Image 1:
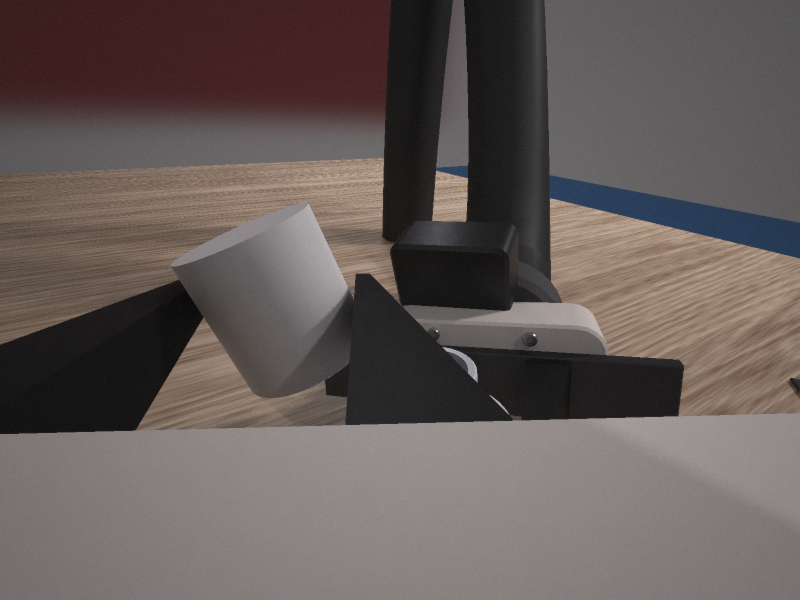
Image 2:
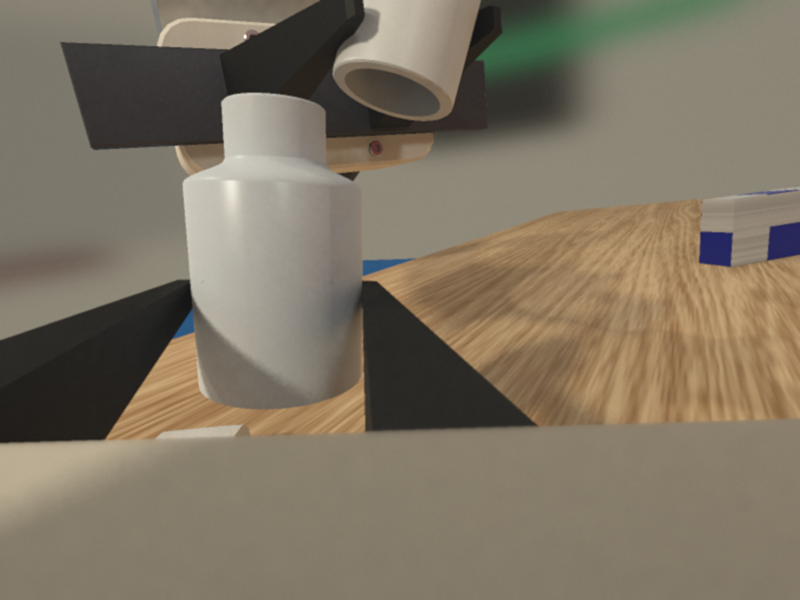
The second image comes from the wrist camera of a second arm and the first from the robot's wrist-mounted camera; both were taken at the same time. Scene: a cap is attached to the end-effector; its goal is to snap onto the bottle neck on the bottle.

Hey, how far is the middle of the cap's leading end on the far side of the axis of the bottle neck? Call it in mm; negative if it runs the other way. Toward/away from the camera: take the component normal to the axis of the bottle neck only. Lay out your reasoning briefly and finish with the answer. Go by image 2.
Image 2: leading end at [392, 94], bottle neck at [275, 106]
Image 1: leading end at [310, 355], bottle neck at [428, 370]
Let g be the gap along the axis, d the offset away from image 2's camera, and s the offset to the right in image 2
s ≈ 21.8 mm
In image 2 it looks 4.0 mm out along the axis: 0.98 g - 0.22 d + 0.03 s = 4.0
In image 1 it looks 4.6 mm out along the axis: 0.83 g - 0.54 d + 0.14 s = 4.6
Solving: g = 4.2 mm, d = 3.6 mm
Final answer: 3.6
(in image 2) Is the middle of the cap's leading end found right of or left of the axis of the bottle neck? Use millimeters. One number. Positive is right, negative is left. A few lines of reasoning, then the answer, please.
Leading end at [392, 94], bottle neck at [275, 106]
Gap along the axis ≈ 4.3 mm
Pushed straight on, it lands at [392, 118]
Its miss has a component of 117.0 px right
Scale that way ≈ 5.38 px/mm
Offset = 117.0 / 5.38 = 21.7 mm
Final answer: 21.7
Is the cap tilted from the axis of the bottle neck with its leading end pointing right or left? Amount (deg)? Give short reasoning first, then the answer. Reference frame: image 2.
Leading end at [392, 94]
10 mm back along its center line: [405, 42]
If it were straight, that would be at [393, 38]
The difference has a component of 12.6 px right
At about 5.2 px/mm, that's 12.6 / 5.2 = 2.4 mm
Its rear end leans asin(2.4 / 10) = 14° that way, so its leading end points left
Final answer: left, 14°
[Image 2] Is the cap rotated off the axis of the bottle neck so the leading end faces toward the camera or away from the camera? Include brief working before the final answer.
Leading end at [392, 94]
10 mm back along its center line: [405, 42]
If it were straight, that would be at [393, 38]
The difference has a component of 1.7 px away from the camera
At about 2.27 px/mm, that's 1.7 / 2.27 = 0.7 mm
Its rear end leans asin(0.7 / 10) = 4° that way, so its leading end points toward the camera
Final answer: toward
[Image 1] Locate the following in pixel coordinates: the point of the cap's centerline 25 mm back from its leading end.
[243, 235]
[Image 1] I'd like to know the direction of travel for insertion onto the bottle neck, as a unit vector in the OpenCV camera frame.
[0.11, 0.91, 0.40]
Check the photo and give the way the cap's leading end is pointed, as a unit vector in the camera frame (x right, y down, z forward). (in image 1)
[0.36, 0.85, 0.39]
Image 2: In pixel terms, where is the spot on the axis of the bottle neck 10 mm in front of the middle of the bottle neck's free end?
[273, 45]
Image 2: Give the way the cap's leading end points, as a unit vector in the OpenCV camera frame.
[-0.25, 0.96, 0.09]
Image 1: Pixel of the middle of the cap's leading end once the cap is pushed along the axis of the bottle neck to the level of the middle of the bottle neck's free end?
[314, 374]
